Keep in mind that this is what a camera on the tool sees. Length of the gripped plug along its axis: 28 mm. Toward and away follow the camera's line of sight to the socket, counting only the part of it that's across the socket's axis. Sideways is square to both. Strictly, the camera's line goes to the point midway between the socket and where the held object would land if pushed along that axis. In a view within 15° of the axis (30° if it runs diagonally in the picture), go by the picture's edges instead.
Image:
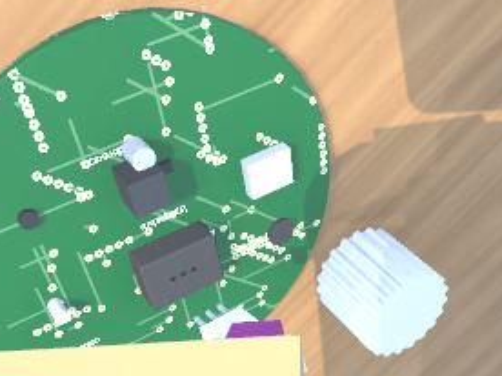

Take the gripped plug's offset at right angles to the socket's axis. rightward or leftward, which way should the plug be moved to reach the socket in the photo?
rightward
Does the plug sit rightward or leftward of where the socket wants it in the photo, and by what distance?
Leftward, 1.1 mm
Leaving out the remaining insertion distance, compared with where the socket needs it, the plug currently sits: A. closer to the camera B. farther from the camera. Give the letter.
A
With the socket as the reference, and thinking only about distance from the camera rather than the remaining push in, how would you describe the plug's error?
Closer to the camera than the target
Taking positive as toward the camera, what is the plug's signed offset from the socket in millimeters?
+9.6 mm
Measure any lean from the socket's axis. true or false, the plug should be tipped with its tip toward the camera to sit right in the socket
true
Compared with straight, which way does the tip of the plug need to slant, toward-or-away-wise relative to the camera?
Toward the camera
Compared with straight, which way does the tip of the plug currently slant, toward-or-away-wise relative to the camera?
Away from the camera
